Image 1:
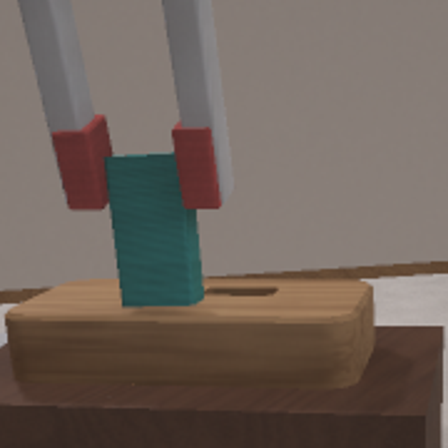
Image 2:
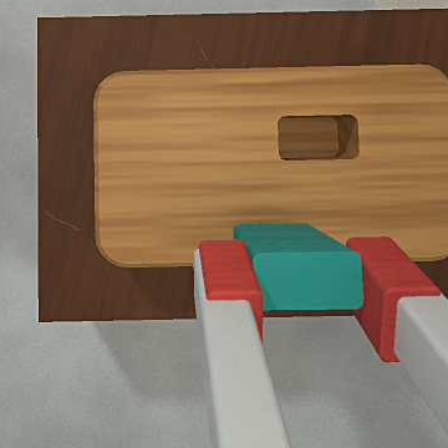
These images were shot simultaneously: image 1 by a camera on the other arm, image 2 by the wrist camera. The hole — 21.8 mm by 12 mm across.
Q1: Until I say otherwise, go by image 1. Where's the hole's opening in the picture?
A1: [239, 291]
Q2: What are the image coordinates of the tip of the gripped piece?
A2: [163, 302]
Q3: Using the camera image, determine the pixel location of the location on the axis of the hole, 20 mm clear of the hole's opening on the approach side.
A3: [235, 221]
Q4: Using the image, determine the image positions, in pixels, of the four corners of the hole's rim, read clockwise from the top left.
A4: [197, 295], [209, 287], [280, 287], [271, 295]
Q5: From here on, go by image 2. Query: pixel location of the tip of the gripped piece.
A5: [272, 244]
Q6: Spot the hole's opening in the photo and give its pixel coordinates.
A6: [318, 137]
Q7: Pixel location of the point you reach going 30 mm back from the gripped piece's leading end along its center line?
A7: [298, 271]
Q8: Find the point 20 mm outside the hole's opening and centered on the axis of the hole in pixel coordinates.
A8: [344, 137]
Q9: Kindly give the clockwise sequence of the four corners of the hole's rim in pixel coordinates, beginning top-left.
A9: [277, 116], [357, 114], [359, 159], [278, 160]
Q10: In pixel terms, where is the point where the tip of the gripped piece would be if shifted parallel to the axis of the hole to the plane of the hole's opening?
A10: [270, 242]
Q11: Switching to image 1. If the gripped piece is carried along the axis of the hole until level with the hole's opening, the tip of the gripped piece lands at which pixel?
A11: [164, 311]
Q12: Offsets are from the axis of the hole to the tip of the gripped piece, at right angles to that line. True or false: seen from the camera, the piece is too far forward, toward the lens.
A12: True
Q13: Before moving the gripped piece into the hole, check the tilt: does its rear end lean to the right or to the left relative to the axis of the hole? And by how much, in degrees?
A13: Left, 1 degree
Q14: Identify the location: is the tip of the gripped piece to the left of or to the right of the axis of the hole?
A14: Left
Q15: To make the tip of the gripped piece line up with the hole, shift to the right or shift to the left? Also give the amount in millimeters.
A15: Right, 21 mm
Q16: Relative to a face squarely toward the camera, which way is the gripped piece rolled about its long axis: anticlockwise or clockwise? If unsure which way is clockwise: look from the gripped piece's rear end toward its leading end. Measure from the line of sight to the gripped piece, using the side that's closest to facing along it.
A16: Clockwise
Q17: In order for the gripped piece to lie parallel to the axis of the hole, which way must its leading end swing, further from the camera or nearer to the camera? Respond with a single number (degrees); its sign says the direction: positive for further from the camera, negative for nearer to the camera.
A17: 2
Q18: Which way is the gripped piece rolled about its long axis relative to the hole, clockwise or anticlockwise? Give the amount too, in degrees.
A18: 0 degrees
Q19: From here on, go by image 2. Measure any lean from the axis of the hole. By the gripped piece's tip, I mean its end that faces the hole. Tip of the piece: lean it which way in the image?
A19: Left
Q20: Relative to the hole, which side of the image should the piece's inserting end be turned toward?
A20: Left
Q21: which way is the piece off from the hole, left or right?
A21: left
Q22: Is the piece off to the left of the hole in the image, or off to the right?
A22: It's off to the left.
